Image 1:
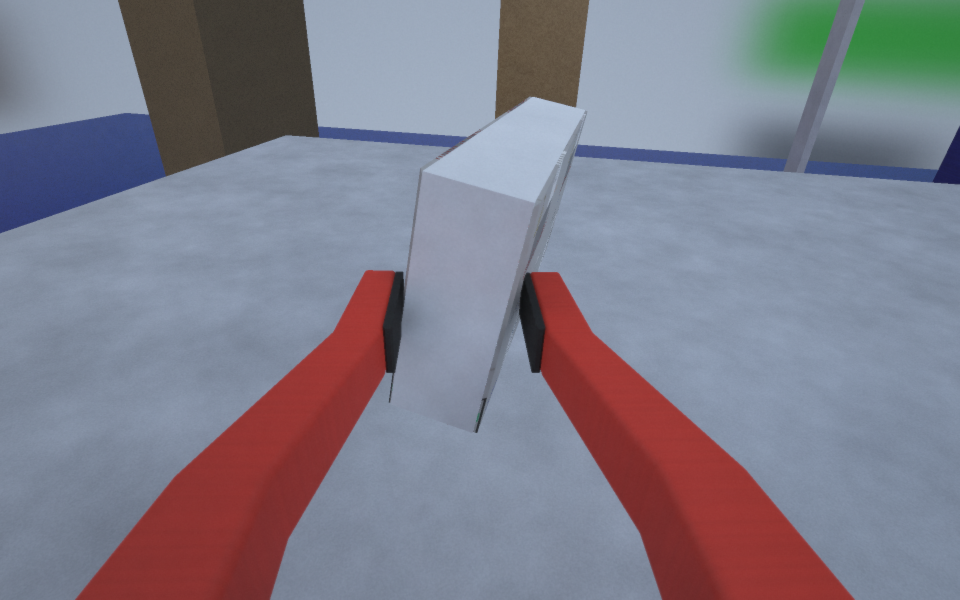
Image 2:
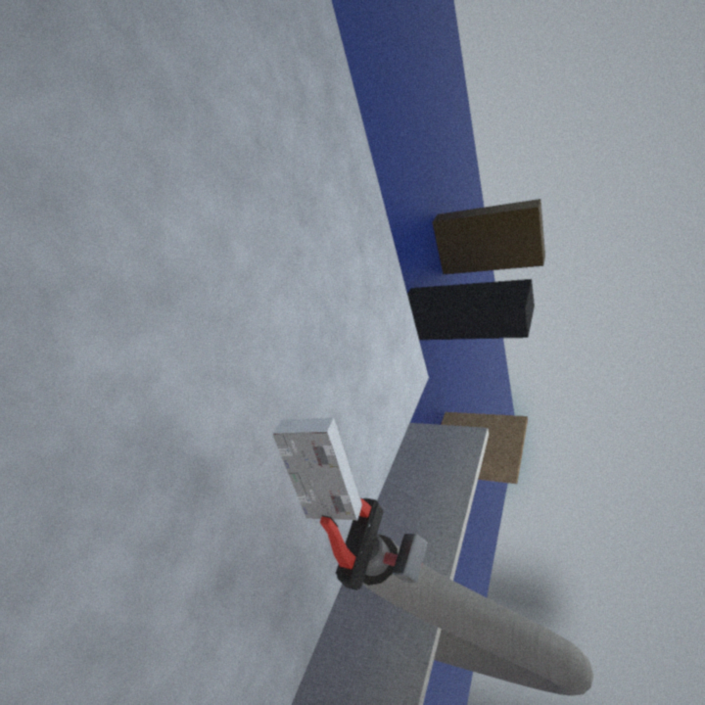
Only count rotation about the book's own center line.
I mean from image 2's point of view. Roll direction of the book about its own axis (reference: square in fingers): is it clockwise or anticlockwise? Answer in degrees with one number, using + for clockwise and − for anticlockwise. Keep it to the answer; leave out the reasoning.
-10

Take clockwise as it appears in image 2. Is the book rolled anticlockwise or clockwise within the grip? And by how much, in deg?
anticlockwise, 10 degrees
